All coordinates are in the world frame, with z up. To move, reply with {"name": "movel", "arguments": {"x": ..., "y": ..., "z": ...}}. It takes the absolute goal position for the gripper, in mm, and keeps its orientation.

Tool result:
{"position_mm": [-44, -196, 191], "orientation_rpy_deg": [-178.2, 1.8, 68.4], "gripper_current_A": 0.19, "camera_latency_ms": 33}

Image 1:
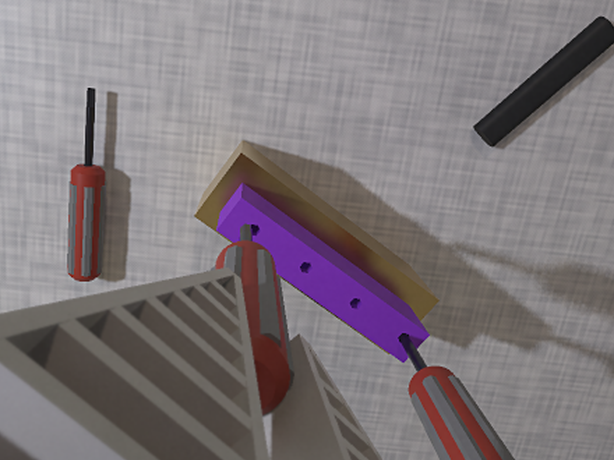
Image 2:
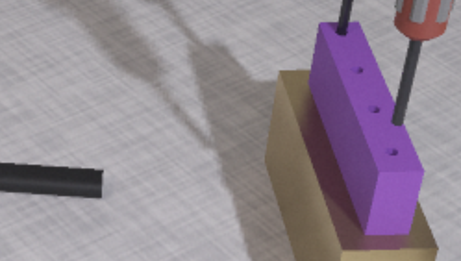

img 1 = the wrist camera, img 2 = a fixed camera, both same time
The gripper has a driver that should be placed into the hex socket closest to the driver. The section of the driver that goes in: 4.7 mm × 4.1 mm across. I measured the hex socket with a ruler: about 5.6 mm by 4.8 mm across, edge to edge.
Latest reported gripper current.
0.19 A
